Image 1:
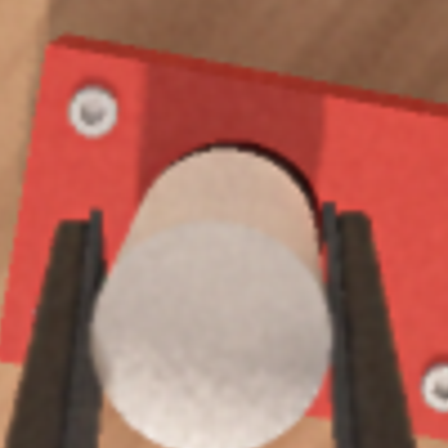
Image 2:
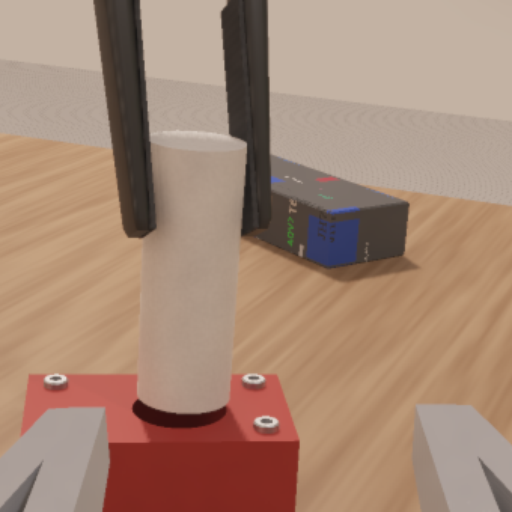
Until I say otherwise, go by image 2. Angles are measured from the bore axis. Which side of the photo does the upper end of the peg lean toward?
The right.

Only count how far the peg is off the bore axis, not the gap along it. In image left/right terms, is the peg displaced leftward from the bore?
No
